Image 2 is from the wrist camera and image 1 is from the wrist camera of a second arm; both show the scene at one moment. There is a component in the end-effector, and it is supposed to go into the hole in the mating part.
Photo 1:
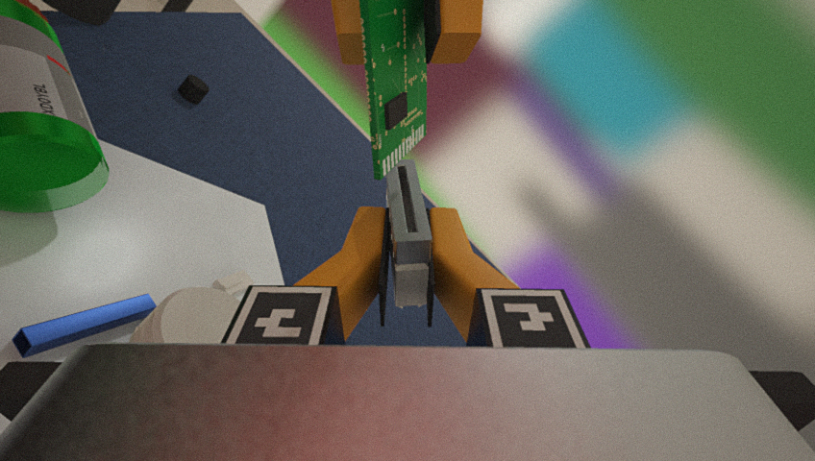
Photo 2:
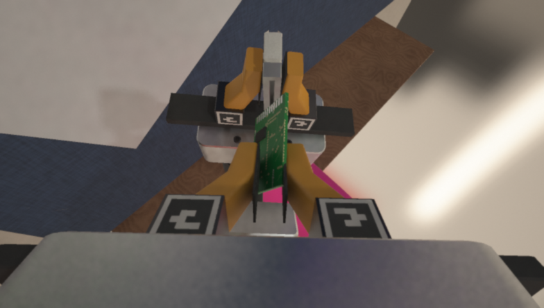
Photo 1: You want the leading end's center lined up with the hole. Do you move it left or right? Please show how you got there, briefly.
Leading end at [403, 155], hole at [405, 194]
Gap along the axis ≈ 7.9 mm
Pushed straight in, it lands at [402, 182]
Its miss has a component of 3.4 px left
Scale that way ≈ 4.02 px/mm
Offset = 3.4 / 4.02 = 0.8 mm
=> Right
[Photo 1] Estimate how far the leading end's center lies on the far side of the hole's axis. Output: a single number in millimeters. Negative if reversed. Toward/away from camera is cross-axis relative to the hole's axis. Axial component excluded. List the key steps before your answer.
Photo 1: leading end at [403, 155], hole at [405, 194]
Photo 2: leading end at [270, 106], hole at [271, 96]
Let g be the gap along the axis, d the offset away from photo 1's camera, and s the offset to the right in photo 1
s ≈ -0.9 mm
In photo 1 it looks 9.4 mm out along the axis: 0.81 g + 0.58 d = 9.4
In photo 2 it looks 4.4 mm out along the axis: 0.88 g - 0.47 d + 0.05 s = 4.4
Solving: g = 7.9 mm, d = 5.2 mm
=> +5.2
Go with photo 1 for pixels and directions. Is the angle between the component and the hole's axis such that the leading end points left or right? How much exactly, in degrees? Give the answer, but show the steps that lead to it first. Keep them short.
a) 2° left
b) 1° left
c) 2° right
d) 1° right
Leading end at [403, 155]
30 mm back along its center line: [398, 10]
If it were straight, that would be at [404, 12]
The difference has a component of 6.5 px left
At about 5.3 px/mm, that's 6.5 / 5.3 = 1.2 mm
Its back end leans asin(1.2 / 30) = 2° that way, so its leading end points right
=> c
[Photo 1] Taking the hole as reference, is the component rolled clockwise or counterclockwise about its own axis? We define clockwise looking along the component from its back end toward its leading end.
Clockwise
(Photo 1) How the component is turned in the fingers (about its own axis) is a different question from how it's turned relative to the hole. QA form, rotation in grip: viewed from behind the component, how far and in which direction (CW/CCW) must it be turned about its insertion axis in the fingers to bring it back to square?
29° CCW
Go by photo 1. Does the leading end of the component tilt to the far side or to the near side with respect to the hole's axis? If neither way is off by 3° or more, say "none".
Near side
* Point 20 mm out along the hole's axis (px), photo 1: [407, 116]
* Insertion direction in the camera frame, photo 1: [-0.02, 0.75, 0.66]
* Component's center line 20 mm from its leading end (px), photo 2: [268, 147]
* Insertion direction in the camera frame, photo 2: [0.02, -0.96, 0.27]
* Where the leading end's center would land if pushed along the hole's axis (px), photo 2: [271, 91]
